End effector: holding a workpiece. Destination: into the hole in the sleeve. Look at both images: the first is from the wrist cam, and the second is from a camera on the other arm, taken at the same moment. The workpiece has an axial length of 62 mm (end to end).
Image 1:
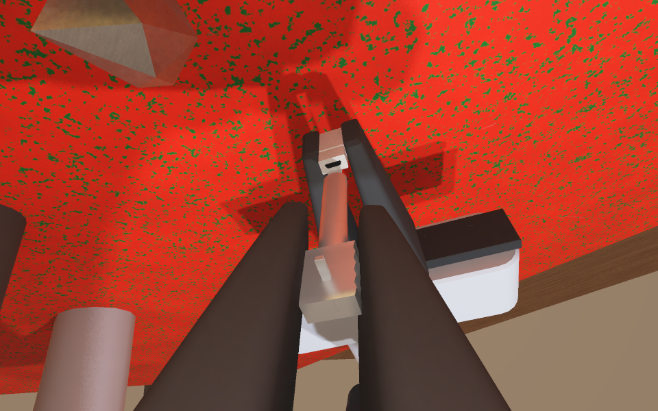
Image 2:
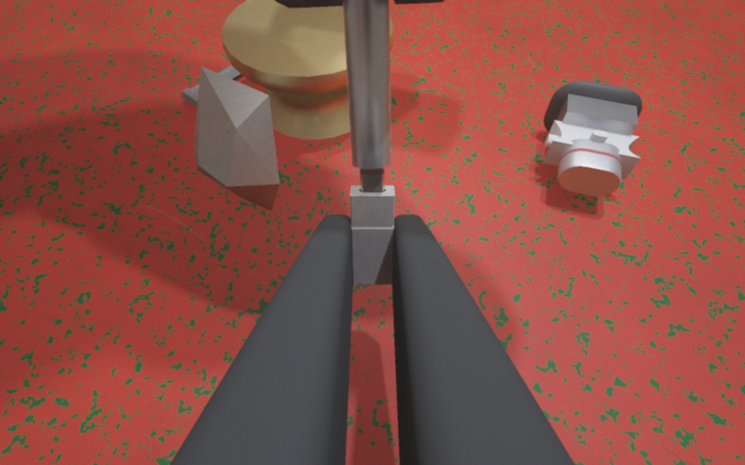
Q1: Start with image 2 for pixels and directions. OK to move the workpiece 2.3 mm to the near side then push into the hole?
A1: No. That move goes the wrong way. Shift the workpiece 2.3 mm to the far side. Then slide it straight in.
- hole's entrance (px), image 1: (333, 164)
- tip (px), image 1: (335, 171)
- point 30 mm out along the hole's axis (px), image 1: (335, 215)
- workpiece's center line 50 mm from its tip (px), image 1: (331, 272)
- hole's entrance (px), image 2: (372, 190)
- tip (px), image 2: (372, 191)
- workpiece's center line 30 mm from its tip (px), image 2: (367, 34)
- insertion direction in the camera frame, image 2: [0.00, 0.87, 0.49]
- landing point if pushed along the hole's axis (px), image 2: (372, 195)
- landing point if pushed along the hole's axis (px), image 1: (335, 170)
